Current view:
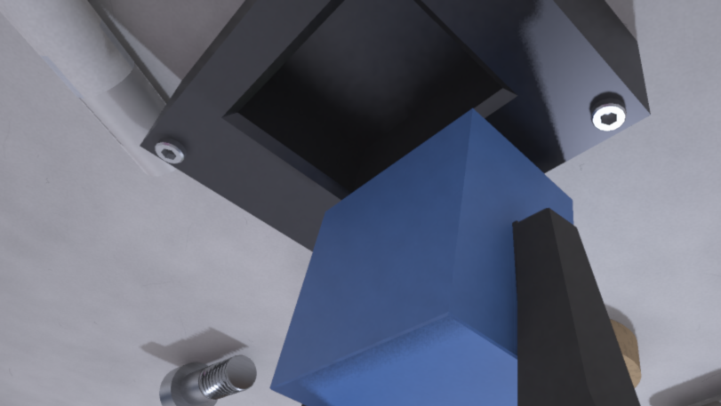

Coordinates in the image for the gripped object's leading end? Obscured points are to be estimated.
(442, 205)
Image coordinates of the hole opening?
(360, 107)
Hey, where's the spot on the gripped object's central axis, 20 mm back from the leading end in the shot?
(431, 280)
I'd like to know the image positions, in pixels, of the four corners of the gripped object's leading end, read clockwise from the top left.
(325, 210), (473, 107), (572, 198), (421, 274)
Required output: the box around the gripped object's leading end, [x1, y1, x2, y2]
[325, 107, 572, 274]
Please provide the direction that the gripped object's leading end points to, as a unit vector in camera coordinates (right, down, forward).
[0.12, -0.77, 0.62]
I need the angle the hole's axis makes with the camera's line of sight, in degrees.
40.6
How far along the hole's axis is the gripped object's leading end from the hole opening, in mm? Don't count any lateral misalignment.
5.1 mm
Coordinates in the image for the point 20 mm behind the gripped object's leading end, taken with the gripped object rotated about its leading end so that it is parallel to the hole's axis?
(431, 280)
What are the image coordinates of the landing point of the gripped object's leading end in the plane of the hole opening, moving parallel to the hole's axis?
(445, 188)
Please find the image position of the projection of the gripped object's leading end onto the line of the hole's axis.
(355, 124)
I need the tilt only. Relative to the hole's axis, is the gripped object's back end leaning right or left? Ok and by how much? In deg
0.0 deg
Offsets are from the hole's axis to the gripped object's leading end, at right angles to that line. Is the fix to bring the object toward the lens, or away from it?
Toward the lens, 17.1 mm.
